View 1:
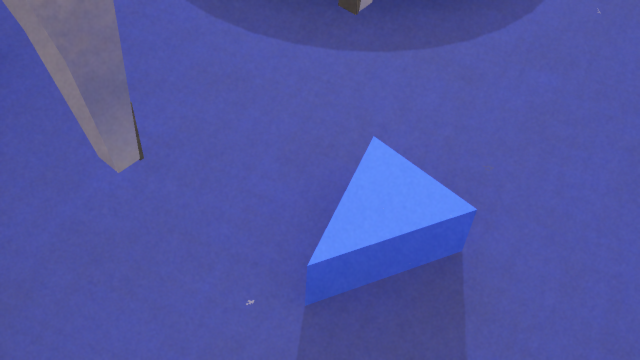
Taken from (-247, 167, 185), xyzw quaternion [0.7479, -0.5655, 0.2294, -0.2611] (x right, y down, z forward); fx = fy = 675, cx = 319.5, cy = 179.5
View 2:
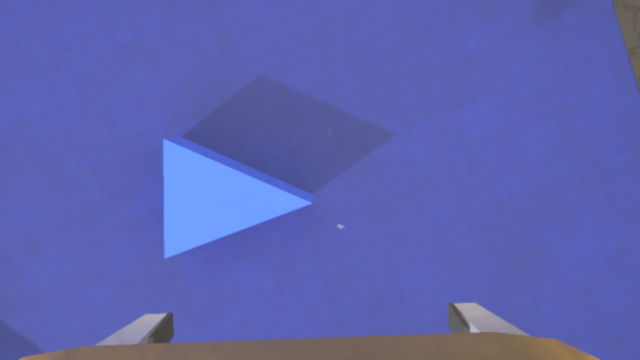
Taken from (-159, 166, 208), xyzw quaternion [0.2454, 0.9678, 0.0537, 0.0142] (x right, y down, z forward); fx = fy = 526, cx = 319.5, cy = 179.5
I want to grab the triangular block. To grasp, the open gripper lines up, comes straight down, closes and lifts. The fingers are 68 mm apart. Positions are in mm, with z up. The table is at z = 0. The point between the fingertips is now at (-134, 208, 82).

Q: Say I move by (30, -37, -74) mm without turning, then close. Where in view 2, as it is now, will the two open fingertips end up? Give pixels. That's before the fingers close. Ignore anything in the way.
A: (111, 205) and (288, 199)

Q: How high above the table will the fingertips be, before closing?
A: 9 mm

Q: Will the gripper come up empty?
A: Yes

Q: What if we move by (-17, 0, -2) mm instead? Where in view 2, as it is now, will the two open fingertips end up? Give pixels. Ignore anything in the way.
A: (234, 290) and (507, 280)

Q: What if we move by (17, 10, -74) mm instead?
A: (200, 294) and (374, 288)

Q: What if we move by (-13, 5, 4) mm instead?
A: (228, 322) and (510, 312)

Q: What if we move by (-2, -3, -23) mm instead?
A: (195, 281) and (429, 272)

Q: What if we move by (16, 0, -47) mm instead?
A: (171, 292) and (371, 285)
